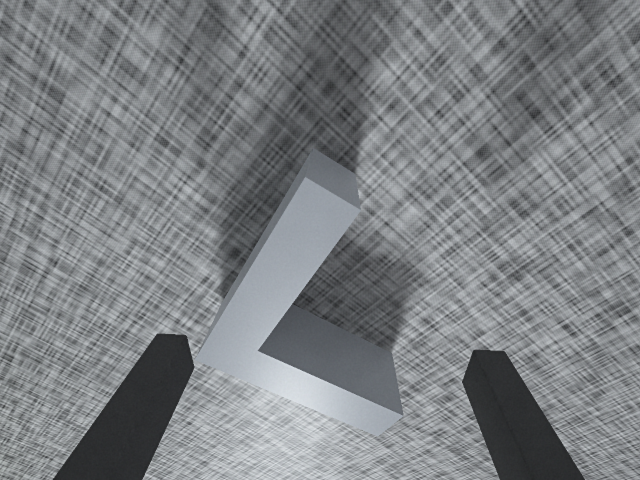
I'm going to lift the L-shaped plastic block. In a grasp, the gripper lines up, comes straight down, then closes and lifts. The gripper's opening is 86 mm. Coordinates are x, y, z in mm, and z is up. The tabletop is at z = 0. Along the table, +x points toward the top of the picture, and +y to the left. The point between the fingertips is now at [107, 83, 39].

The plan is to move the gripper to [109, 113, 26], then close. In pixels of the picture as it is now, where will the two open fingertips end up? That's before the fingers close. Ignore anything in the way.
[120, 314] and [366, 326]

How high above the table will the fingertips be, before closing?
26 mm

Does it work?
Yes

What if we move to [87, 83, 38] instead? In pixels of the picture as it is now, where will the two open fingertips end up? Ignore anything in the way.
[199, 391] and [451, 405]

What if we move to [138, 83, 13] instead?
[203, 227] and [460, 238]

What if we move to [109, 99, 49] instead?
[119, 371] and [423, 387]

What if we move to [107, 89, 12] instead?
[201, 297] and [424, 307]

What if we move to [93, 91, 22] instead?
[193, 343] and [421, 354]

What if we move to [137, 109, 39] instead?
[75, 269] and [393, 283]
